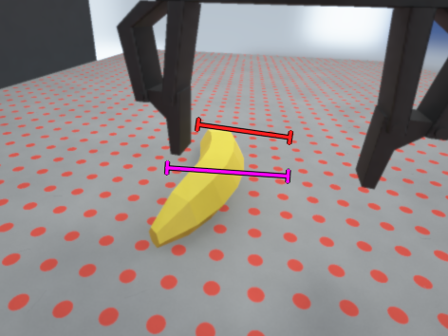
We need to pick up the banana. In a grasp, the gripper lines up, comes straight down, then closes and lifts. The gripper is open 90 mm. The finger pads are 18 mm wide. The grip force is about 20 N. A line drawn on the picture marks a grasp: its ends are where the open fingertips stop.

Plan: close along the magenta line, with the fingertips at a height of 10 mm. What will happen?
It's held firmly, and lifts cleanly.
